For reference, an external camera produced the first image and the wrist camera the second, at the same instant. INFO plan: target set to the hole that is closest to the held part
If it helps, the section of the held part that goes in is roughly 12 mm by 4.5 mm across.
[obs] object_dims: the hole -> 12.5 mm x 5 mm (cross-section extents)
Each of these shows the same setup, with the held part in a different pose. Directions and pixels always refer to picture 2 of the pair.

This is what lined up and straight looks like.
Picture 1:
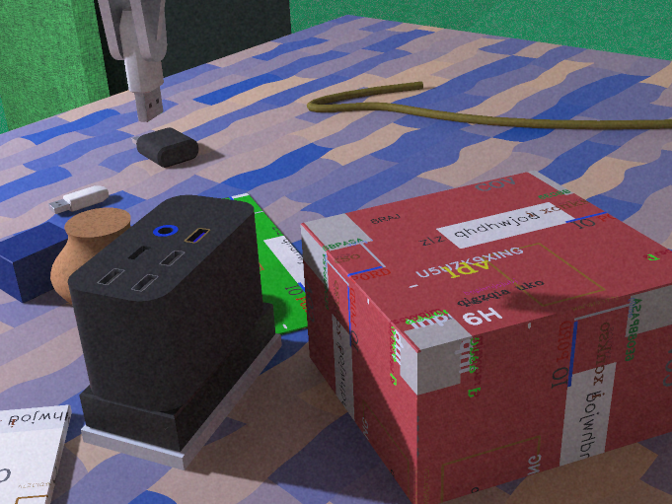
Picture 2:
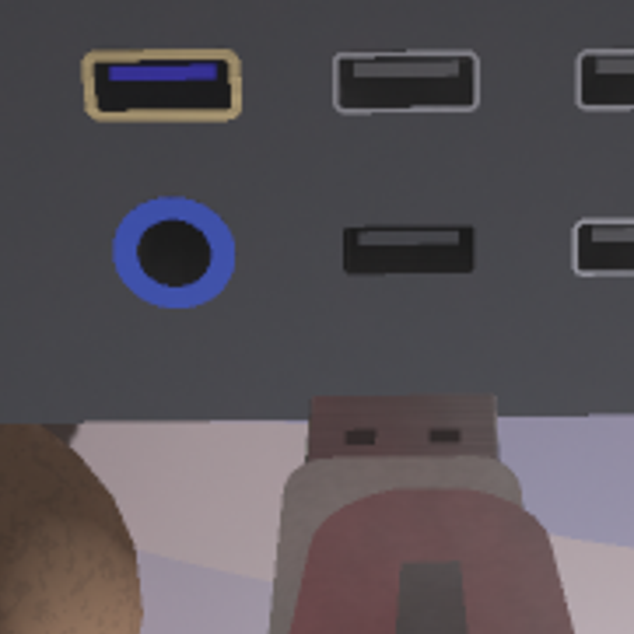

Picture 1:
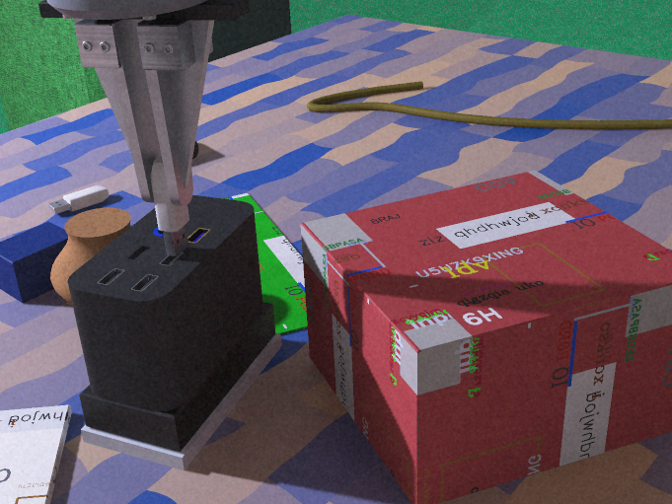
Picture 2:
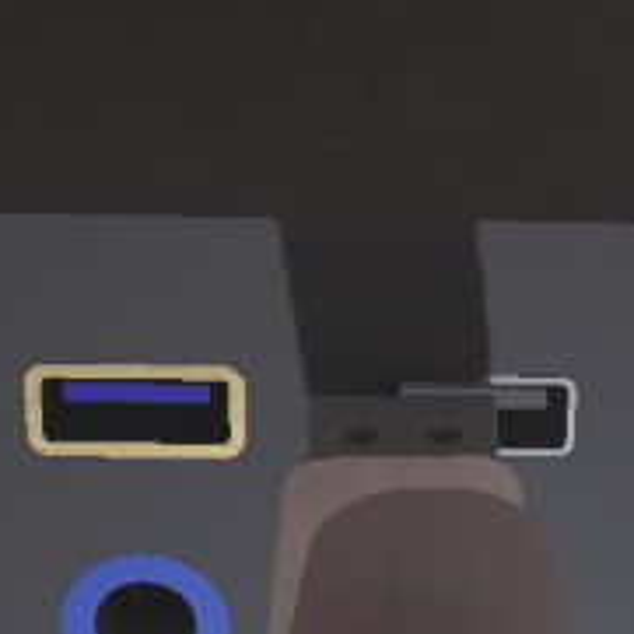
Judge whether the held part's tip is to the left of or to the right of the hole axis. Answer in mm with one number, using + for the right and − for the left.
-4.6
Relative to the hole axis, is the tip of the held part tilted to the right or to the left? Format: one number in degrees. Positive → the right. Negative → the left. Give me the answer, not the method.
0
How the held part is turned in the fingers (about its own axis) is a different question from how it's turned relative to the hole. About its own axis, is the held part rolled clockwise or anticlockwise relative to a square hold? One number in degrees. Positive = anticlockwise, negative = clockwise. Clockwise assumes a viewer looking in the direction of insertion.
0
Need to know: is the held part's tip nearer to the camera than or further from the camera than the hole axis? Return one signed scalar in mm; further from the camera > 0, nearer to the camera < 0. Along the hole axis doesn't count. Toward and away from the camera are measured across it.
-0.5
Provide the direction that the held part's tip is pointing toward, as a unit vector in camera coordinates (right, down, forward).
[-0.01, -0.45, 0.89]
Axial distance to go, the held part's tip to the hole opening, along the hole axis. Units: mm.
1.7 mm
